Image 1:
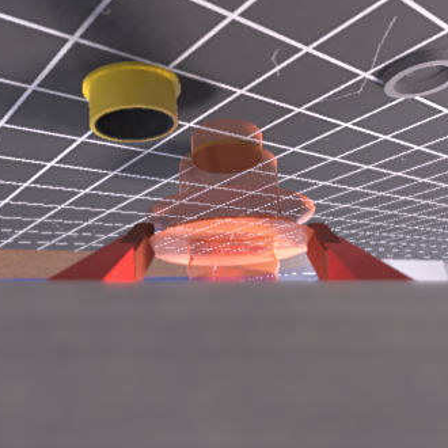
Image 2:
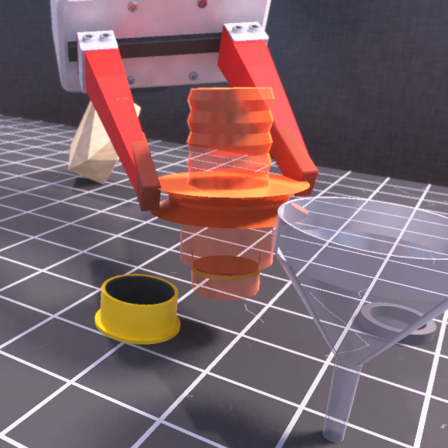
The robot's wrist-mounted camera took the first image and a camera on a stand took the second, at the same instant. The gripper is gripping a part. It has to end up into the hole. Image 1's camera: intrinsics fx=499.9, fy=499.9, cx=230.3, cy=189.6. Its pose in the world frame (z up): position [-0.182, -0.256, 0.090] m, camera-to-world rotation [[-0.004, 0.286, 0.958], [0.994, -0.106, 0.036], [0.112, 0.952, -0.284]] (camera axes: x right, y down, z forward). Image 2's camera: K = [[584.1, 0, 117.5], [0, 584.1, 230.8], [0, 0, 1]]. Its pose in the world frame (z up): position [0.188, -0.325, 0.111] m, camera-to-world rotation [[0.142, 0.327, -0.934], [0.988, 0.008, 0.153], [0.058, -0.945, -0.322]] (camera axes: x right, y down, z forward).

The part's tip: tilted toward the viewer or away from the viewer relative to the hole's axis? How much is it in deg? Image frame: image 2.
4° toward
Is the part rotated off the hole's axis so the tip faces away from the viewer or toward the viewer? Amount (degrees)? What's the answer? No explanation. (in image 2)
4° toward
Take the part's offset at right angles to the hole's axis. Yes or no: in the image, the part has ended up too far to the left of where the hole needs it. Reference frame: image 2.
No
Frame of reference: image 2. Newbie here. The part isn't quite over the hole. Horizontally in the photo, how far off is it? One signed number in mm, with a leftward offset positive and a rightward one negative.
-33 mm
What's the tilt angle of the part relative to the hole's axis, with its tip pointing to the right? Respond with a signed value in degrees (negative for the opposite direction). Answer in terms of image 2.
5
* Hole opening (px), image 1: (134, 125)
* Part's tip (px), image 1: (226, 135)
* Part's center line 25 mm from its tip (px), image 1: (229, 198)
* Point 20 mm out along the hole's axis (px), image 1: (138, 179)
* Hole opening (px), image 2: (139, 289)
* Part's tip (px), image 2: (224, 289)
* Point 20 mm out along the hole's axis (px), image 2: (143, 241)
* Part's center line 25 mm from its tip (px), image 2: (226, 226)
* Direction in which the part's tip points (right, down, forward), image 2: [0.02, 0.97, 0.25]
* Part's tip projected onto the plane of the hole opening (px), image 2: (223, 297)
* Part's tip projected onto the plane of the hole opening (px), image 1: (225, 125)
